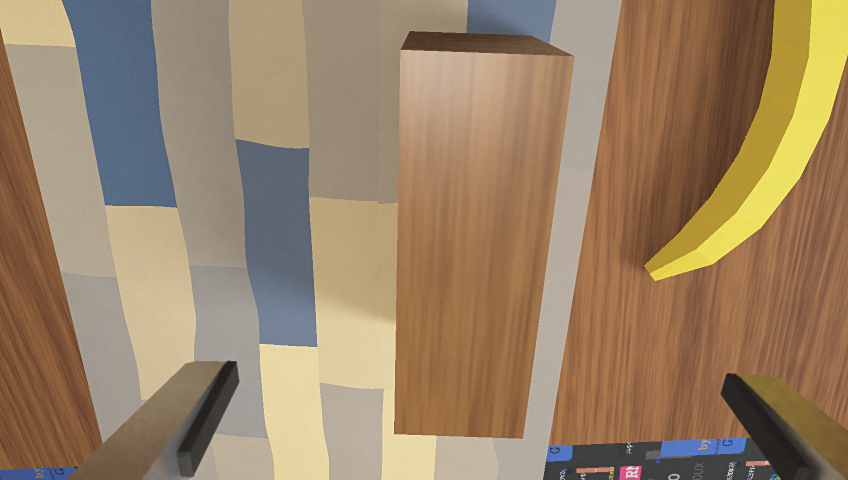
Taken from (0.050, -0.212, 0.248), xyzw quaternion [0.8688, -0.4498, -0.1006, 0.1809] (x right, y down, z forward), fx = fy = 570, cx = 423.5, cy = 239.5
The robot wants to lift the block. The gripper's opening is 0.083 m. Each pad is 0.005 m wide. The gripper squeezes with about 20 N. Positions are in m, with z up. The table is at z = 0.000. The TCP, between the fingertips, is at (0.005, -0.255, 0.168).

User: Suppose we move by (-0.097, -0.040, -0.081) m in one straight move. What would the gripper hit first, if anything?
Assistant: Nothing

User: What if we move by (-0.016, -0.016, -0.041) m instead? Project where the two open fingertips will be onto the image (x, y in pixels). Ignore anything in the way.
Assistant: (314, 343) and (643, 351)

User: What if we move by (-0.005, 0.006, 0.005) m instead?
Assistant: (180, 391) and (685, 404)

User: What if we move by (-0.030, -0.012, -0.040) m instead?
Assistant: (274, 375) and (596, 383)

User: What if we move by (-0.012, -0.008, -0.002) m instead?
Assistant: (249, 426) and (699, 437)

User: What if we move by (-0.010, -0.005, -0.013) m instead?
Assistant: (258, 377) and (671, 387)

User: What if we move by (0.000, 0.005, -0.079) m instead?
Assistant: (306, 198) and (586, 205)
